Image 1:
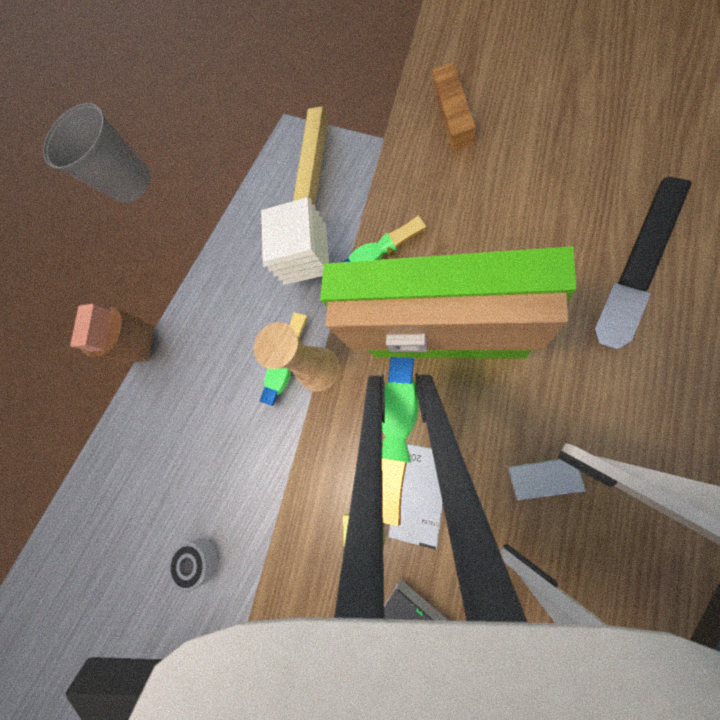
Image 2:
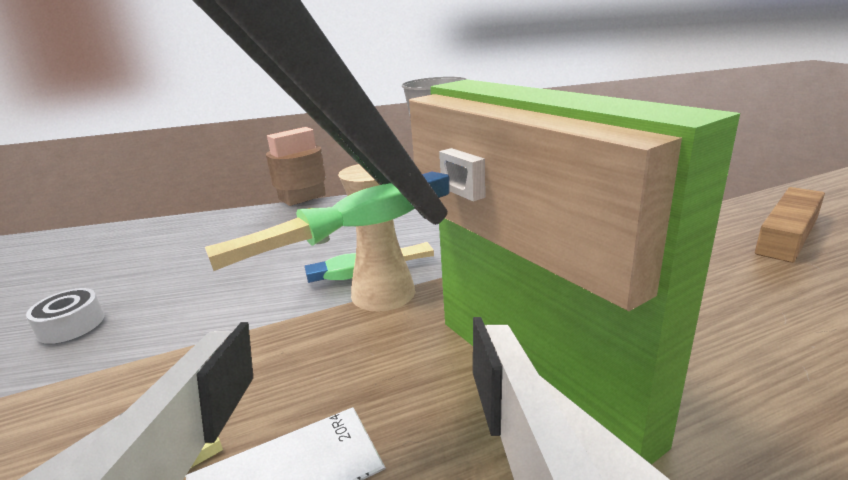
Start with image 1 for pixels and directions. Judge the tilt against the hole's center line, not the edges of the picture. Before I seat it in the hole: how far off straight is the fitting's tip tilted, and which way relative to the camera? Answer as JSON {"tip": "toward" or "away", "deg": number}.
{"tip": "toward", "deg": 4}
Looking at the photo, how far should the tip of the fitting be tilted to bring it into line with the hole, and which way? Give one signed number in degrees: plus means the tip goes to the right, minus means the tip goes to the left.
-4°
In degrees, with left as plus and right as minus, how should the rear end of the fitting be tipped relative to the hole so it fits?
-4°
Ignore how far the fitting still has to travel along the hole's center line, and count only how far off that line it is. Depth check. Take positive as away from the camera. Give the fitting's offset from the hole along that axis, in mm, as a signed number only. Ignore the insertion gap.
+1.9
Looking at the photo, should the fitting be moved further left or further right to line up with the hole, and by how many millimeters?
Further right, 1.1 mm
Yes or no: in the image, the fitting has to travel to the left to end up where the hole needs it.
No
